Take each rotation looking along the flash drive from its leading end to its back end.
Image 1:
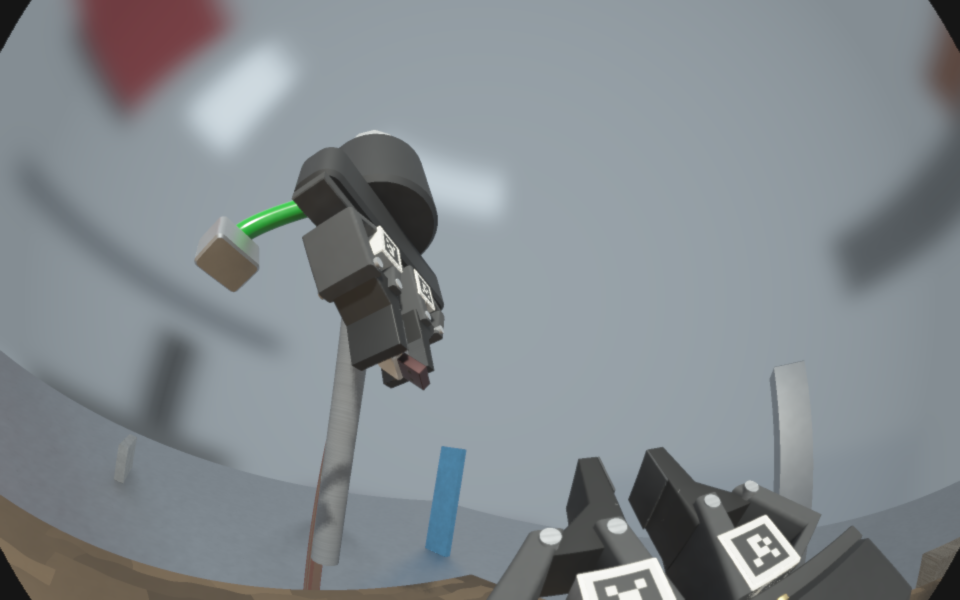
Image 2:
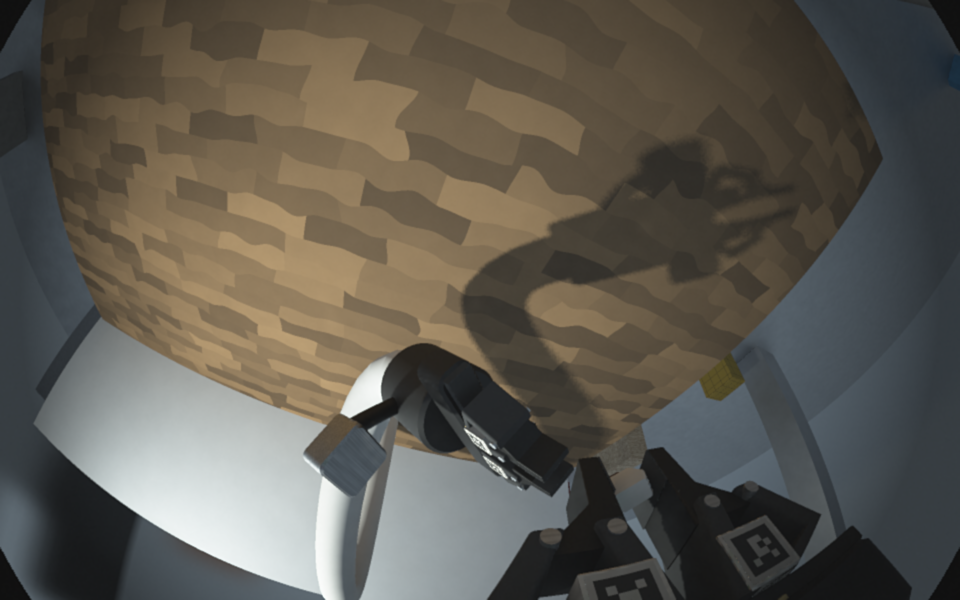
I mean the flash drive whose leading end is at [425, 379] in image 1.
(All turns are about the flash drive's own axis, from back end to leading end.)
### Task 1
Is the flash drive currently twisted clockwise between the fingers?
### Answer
yes
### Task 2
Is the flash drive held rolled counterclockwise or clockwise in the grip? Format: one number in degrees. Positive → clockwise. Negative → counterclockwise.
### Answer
+22
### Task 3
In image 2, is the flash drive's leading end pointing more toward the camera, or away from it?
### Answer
away
